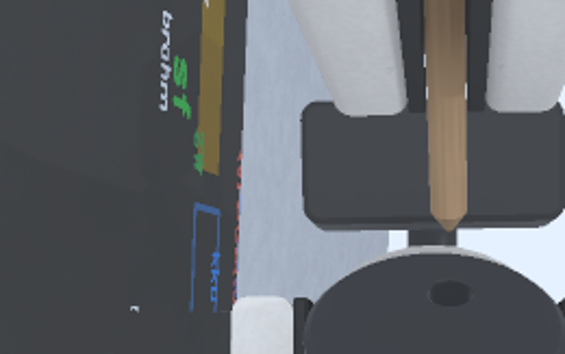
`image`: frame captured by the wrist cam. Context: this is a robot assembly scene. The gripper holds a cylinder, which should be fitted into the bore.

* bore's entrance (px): (449, 292)
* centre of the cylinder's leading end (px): (449, 229)
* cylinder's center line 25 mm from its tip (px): (445, 31)
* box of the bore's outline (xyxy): [428, 279, 471, 305]
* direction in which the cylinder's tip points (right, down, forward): [0.02, 0.75, 0.66]
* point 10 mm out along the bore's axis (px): (450, 227)
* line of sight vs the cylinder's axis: 58°
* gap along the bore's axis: 11.1 mm
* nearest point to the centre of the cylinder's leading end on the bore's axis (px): (451, 219)
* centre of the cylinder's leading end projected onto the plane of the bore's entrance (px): (448, 301)
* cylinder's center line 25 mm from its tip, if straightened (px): (451, 33)
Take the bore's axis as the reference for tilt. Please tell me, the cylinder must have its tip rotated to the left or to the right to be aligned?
To the left.
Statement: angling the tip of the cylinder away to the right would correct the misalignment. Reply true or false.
false
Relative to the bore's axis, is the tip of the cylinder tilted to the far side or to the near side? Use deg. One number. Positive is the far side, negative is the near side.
-1
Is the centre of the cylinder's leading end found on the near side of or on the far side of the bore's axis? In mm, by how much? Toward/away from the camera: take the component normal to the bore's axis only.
near side, 2.1 mm
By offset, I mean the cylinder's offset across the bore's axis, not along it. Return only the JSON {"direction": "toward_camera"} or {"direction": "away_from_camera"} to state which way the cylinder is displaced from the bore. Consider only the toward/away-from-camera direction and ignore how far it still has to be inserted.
{"direction": "toward_camera"}
